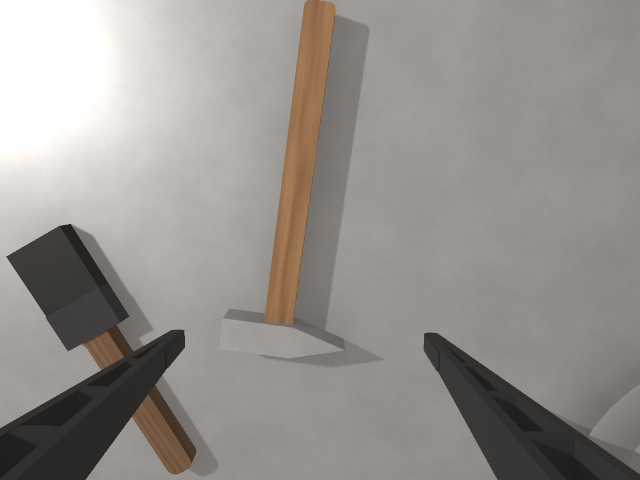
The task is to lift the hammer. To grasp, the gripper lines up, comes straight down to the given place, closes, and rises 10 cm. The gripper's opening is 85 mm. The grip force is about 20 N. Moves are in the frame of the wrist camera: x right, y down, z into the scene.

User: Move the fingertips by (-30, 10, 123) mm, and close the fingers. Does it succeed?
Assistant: Yes

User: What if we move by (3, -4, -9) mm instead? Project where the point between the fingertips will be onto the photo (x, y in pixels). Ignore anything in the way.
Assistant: (311, 333)

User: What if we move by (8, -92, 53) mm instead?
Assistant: (324, 122)

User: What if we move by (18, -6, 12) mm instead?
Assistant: (351, 317)

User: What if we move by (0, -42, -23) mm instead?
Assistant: (301, 219)
